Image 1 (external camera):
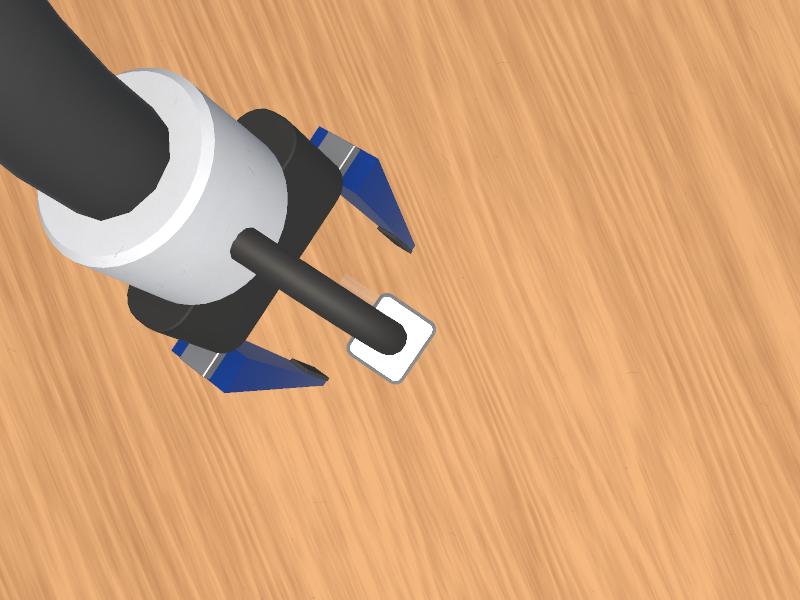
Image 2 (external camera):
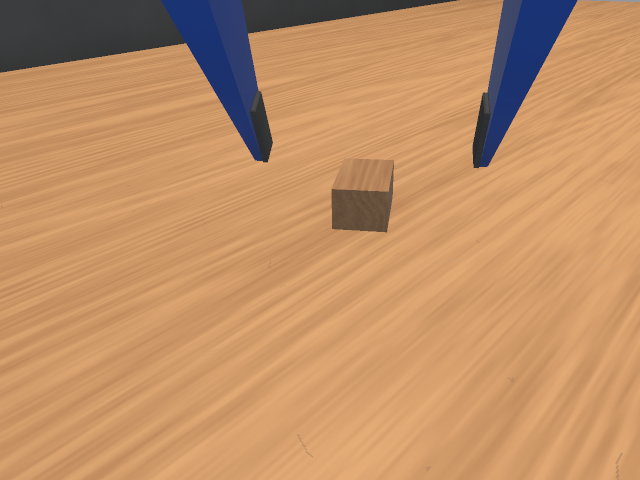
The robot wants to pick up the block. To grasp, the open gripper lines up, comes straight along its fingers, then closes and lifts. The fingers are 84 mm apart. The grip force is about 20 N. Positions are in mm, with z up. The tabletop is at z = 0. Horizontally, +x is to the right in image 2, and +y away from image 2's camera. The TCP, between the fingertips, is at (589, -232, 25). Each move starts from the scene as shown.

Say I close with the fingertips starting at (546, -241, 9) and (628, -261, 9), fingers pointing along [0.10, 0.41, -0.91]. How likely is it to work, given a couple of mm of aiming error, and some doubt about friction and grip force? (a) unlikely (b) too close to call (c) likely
c

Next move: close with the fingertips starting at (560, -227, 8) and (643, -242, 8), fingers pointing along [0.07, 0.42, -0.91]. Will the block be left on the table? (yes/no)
no

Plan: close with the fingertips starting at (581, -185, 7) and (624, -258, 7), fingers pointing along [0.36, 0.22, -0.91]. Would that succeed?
No.

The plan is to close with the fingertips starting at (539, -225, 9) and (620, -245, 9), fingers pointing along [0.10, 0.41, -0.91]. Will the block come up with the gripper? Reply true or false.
true

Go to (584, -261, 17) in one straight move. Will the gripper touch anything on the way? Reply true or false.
false

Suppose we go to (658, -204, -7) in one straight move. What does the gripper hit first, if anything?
The block
